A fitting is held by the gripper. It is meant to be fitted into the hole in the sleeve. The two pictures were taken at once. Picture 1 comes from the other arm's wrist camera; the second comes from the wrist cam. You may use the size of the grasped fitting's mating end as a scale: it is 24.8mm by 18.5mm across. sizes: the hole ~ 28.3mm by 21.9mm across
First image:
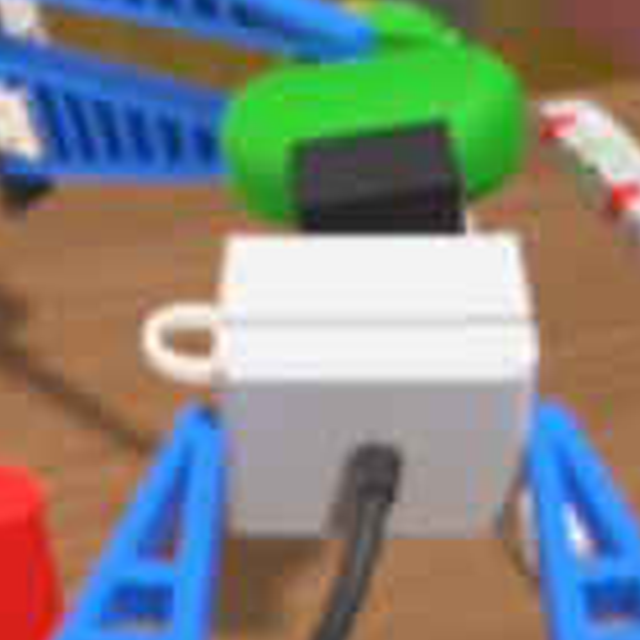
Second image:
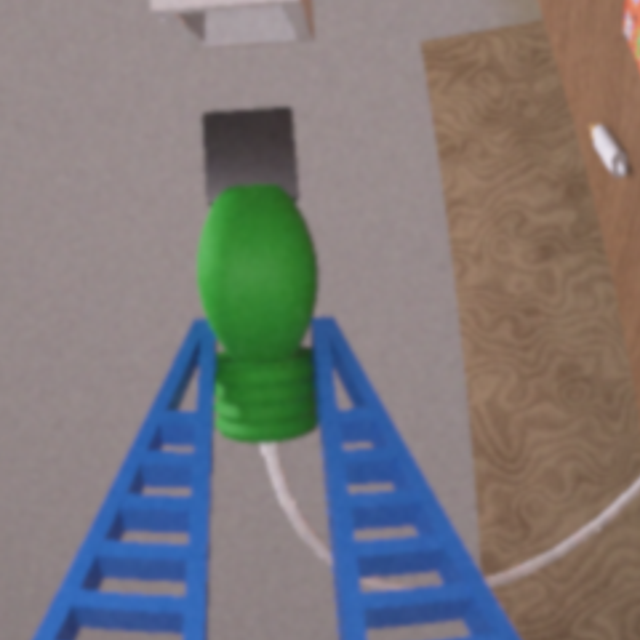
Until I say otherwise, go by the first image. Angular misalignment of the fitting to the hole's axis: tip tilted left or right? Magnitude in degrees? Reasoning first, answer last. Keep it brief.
Tip at (384, 243)
50 mm back along its center line: (367, 89)
If it were straight, that would be at (378, 79)
The difference has a component of 10.8 px left
At about 5.56 px/mm, that's 10.8 / 5.56 = 1.9 mm
Its rear end leans asin(1.9 / 50) = 2° that way, so its tip points right
=> Right, 2°

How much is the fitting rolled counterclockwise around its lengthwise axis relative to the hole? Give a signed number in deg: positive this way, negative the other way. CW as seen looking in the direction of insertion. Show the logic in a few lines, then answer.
Across its tip, its midline runs from (305, 254) to (464, 230)
Matched to the hole, that would run from (304, 244) to (464, 240)
So it's rolled about 9° clockwise
=> -9

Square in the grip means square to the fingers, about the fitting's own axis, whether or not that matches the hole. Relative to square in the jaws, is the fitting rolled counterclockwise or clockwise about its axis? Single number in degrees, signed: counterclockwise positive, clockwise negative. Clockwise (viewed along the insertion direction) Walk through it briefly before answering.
Across its tip, its midline runs from (305, 254) to (464, 230)
Square in the fingers, that would run from (305, 255) to (464, 229)
So it's rolled about 1° counterclockwise
=> 1

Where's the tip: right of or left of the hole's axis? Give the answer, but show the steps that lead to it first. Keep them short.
Tip at (384, 243), hole at (371, 326)
Gap along the axis ≈ 20.1 mm
Pushed straight in, it lands at (388, 330)
Its miss has a component of 16.9 px right
Scale that way ≈ 7.48 px/mm
Offset = 16.9 / 7.48 = 2.3 mm
=> Right

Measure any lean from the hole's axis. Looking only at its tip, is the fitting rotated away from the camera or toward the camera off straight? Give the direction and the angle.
Toward the camera, 2°

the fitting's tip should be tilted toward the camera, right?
no

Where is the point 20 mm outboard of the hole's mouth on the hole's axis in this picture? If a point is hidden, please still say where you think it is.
(369, 239)

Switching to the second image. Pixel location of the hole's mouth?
(240, 27)

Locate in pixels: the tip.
(248, 119)

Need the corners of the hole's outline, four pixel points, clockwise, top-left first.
(175, 14), (281, 6), (296, 39), (205, 46)

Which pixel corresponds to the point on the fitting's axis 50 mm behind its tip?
(263, 350)

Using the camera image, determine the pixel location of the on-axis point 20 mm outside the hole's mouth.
(243, 117)

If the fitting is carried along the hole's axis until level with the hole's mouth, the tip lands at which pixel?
(245, 30)

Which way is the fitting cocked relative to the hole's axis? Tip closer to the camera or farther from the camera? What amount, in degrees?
Farther, 2°

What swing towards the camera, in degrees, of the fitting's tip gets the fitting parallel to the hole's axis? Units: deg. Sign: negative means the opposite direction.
2
